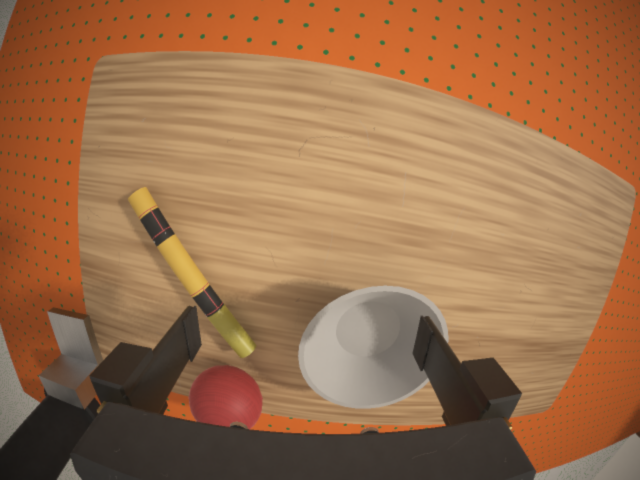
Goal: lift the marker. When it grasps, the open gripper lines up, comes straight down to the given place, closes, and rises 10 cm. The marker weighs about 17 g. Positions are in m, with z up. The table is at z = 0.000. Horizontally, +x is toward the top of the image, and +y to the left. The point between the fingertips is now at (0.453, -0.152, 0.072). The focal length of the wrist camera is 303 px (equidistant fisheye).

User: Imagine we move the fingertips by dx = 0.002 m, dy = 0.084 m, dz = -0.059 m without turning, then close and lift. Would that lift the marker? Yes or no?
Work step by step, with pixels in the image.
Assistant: Open fingertips: (125, 274) and (263, 286)
Their height above the table: 0.013 m
Way in: clear.
The fingers overlap it by 0.003 m from their tips.
They meet a corner or a slope.
That's too steep for friction to hold.
Answer: No

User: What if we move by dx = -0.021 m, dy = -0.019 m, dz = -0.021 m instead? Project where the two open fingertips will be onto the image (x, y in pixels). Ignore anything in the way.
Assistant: (248, 340) and (430, 343)

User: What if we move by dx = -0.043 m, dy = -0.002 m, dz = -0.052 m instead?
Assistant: (236, 340) and (389, 346)

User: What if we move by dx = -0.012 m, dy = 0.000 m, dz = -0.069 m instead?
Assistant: (234, 291) and (385, 298)

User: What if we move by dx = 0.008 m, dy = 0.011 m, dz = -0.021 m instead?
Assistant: (191, 291) and (386, 302)
